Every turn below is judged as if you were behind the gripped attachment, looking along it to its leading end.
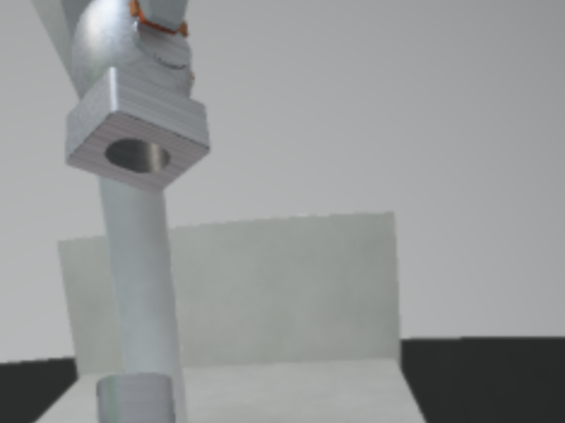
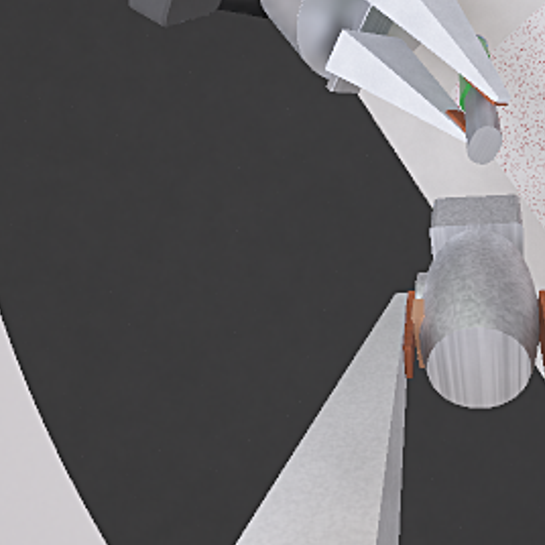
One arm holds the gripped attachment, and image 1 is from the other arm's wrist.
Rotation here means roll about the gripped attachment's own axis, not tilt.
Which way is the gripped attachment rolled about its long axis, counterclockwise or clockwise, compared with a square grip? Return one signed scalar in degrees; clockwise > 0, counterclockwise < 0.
-4
